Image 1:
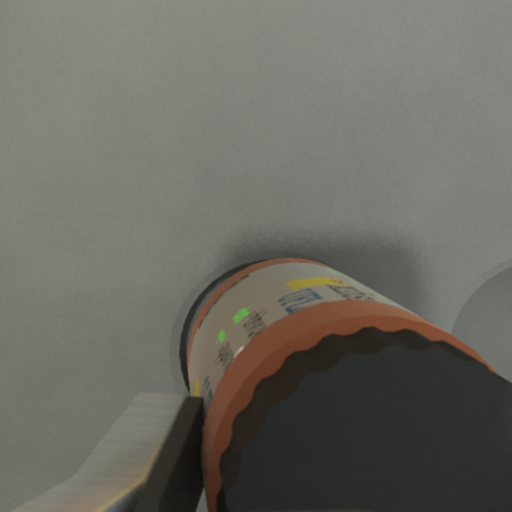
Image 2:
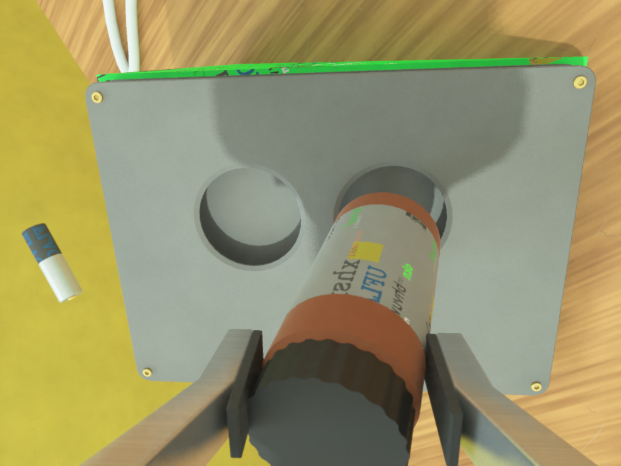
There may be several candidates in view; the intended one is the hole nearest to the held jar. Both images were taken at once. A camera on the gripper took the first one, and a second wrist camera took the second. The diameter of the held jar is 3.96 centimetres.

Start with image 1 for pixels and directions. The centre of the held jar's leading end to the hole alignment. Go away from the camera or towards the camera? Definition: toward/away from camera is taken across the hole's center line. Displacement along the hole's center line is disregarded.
Away

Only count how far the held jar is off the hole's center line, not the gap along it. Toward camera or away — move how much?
4 mm away from the camera.

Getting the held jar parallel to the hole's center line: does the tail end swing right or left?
Left

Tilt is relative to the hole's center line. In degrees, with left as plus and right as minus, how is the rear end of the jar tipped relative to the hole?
-9°

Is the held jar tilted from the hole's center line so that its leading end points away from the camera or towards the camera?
Away

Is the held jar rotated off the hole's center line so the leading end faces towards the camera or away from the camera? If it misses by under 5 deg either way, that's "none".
Away

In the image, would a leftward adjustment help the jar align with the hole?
Yes

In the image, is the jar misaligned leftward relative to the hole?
No
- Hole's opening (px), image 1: (276, 356)
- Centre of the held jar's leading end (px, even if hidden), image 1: (286, 356)
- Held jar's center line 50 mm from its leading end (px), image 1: (332, 423)
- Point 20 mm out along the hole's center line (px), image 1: (271, 393)
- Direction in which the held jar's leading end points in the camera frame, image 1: [-0.11, 0.04, 0.99]
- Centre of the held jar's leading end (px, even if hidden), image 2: (385, 238)
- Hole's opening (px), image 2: (392, 219)
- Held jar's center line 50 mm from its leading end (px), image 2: (359, 324)
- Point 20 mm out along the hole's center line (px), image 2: (394, 237)
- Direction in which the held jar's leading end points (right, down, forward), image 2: [0.28, -0.48, 0.83]
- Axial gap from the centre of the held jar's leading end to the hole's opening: 11 mm
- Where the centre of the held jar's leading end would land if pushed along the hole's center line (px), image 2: (385, 228)
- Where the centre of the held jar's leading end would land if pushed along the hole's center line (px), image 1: (289, 338)

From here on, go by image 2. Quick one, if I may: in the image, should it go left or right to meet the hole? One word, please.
right

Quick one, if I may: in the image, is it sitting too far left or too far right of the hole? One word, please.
left
